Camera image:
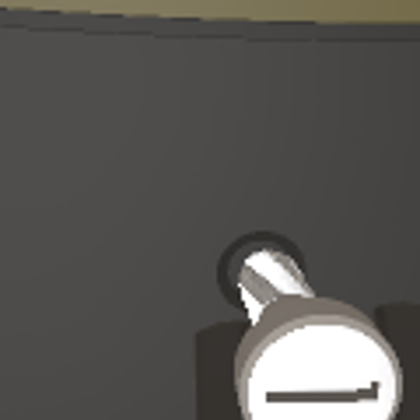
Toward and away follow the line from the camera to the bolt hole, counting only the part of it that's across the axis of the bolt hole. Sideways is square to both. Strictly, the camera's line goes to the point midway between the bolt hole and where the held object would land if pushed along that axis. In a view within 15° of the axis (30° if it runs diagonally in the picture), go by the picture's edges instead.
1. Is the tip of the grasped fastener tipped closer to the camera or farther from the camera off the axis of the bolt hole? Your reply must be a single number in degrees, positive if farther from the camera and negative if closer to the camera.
4.8
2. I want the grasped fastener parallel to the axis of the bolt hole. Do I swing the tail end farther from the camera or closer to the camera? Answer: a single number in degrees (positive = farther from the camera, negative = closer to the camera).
4.8
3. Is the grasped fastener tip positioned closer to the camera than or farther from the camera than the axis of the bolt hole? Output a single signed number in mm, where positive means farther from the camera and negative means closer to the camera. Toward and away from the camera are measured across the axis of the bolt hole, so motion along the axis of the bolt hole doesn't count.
-2
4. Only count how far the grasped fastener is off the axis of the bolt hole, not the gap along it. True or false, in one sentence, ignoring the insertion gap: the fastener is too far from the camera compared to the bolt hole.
False, it is not too far from the camera.
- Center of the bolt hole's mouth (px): [261, 273]
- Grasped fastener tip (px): [268, 278]
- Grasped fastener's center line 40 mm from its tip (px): [308, 363]
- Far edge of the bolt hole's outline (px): [274, 300]
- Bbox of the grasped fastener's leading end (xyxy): [239, 250, 297, 305]
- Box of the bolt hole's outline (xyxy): [229, 243, 294, 303]
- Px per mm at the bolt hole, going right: 7.2
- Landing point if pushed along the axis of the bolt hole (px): [260, 259]
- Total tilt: 4.8°
